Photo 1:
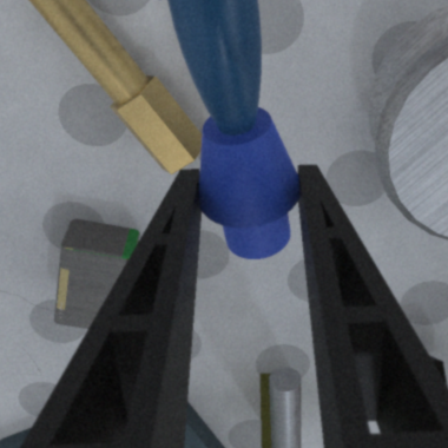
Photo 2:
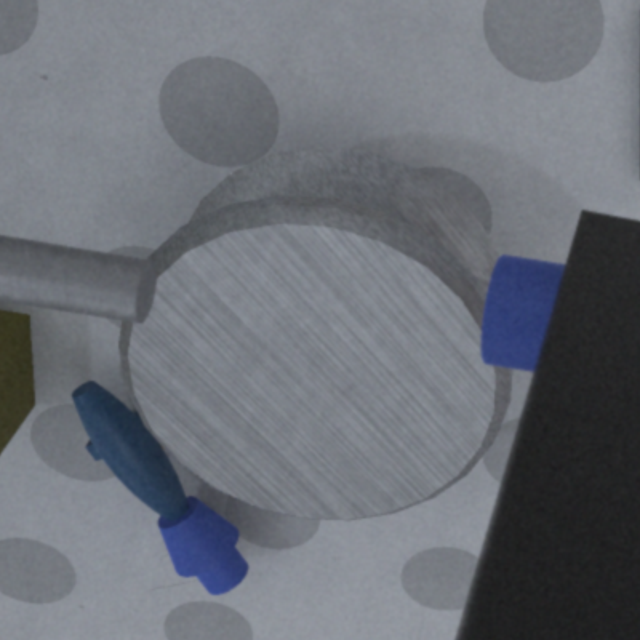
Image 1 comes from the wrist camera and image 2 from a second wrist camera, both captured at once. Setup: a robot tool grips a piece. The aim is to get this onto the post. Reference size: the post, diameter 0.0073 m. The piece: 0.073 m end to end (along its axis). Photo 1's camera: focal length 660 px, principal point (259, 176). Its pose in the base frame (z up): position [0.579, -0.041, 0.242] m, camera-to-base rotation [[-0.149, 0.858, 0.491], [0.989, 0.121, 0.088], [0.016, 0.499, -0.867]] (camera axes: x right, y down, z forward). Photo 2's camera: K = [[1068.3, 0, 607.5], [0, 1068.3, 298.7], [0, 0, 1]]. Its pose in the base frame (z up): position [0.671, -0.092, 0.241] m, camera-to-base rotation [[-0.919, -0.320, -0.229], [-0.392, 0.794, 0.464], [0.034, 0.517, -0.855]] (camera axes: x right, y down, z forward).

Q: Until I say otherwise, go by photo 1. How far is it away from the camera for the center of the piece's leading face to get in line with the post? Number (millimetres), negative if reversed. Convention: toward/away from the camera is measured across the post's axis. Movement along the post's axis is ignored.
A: -1
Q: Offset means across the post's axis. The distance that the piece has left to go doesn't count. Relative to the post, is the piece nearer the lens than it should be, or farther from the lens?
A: Farther
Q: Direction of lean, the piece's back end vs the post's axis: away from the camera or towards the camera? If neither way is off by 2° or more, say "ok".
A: Towards
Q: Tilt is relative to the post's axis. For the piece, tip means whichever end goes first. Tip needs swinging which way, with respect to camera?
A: Toward the camera.
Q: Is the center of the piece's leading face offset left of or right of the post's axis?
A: Left
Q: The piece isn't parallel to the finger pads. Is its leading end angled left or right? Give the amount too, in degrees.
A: 6° right
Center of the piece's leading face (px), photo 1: (258, 236)
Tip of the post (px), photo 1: (285, 379)
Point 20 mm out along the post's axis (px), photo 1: (283, 311)
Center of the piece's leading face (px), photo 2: (492, 309)
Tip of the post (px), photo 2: (146, 291)
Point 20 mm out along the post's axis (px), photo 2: (324, 321)
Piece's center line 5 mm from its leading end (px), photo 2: (534, 315)
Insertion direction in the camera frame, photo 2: [-0.98, -0.17, -0.14]
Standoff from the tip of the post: 39 mm
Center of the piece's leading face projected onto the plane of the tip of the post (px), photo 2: (150, 251)
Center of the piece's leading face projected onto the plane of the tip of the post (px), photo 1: (264, 375)
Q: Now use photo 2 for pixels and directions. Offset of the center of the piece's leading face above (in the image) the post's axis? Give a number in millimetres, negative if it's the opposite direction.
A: 5
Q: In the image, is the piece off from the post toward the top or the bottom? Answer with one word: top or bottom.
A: top
